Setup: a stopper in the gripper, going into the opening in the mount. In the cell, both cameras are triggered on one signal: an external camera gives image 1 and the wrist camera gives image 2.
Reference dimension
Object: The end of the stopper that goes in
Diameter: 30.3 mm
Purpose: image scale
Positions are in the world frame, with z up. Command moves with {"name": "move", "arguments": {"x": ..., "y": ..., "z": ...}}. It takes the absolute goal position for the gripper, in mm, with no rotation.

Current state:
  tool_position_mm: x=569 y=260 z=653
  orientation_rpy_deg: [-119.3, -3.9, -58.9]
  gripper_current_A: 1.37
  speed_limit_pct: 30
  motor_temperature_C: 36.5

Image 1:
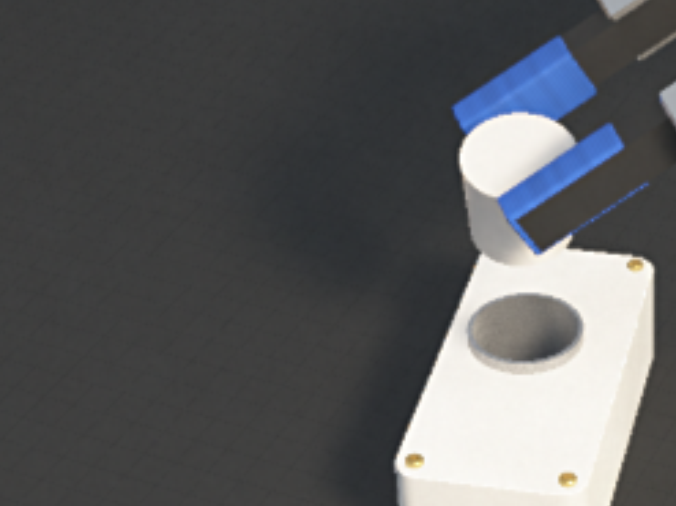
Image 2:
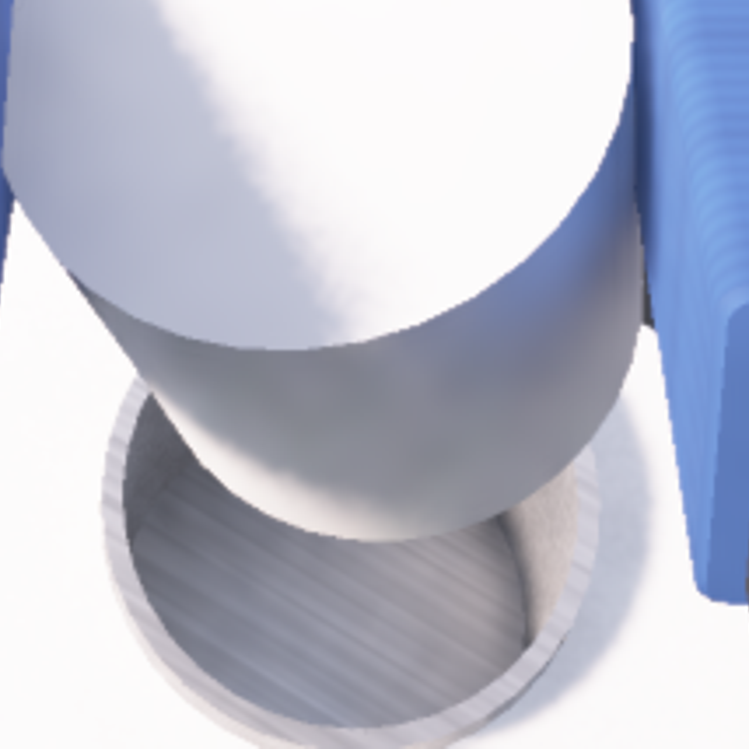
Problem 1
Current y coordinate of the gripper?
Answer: 260 mm

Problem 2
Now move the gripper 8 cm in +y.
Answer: {"name": "move", "arguments": {"x": 569, "y": 340, "z": 653}}

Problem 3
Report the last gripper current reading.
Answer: 1.37 A
